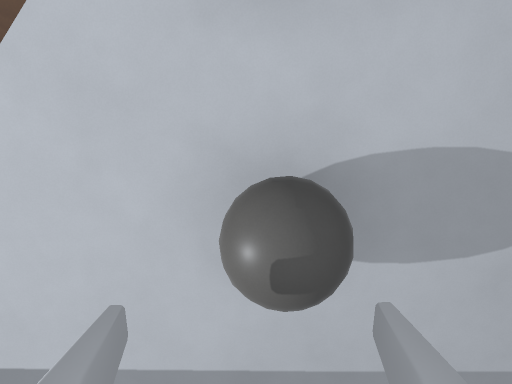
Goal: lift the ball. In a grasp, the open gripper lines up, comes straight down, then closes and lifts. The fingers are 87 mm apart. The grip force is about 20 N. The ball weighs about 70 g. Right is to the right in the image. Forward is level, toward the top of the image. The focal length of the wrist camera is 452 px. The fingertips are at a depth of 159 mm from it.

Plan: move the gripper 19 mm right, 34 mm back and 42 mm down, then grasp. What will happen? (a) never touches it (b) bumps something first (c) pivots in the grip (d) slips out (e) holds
a

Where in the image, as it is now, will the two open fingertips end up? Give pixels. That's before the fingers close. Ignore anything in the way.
(196, 326) and (383, 324)
